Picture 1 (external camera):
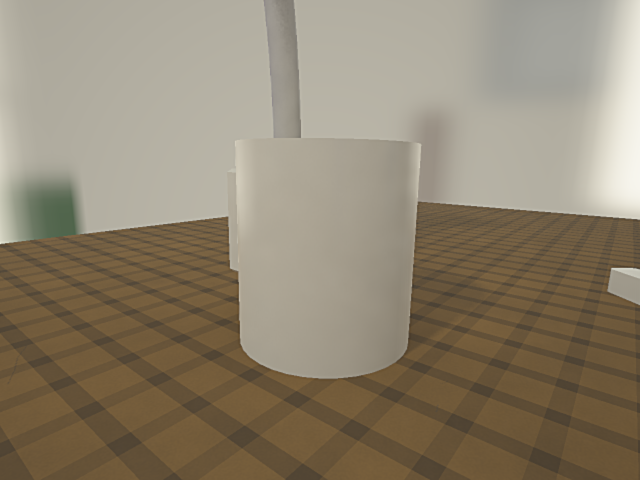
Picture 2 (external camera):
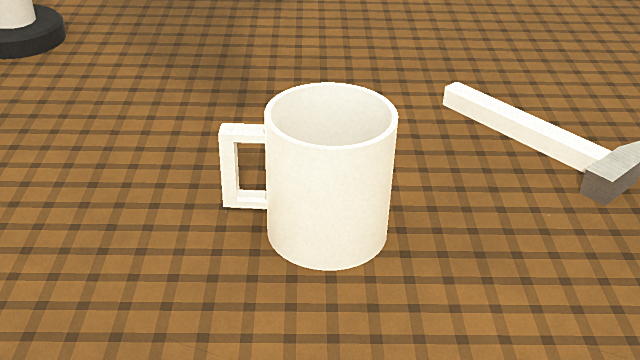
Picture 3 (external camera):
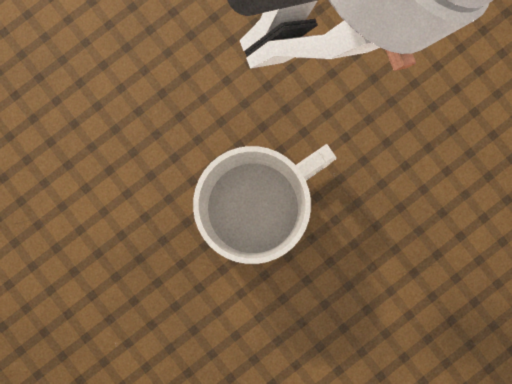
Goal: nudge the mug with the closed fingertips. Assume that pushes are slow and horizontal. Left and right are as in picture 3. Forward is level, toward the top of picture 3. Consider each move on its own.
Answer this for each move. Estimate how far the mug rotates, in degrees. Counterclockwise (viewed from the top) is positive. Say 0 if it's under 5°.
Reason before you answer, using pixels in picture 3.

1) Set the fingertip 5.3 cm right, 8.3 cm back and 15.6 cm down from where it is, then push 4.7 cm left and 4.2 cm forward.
Center of mass: (259, 202)
Path: (330, 214) to (268, 159)
Looking along the push, its line passes 2.9 cm right of the center of mass.
Pushing on the right turns it counterclockwise.
Answer: 44

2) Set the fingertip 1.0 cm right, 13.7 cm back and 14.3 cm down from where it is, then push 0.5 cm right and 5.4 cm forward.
Center of mass: (259, 202)
Path: (274, 288) to (281, 214)
Looking along the push, its line passes 1.7 cm right of the center of mass.
Pushing on the right turns it counterclockwise.
Answer: 41
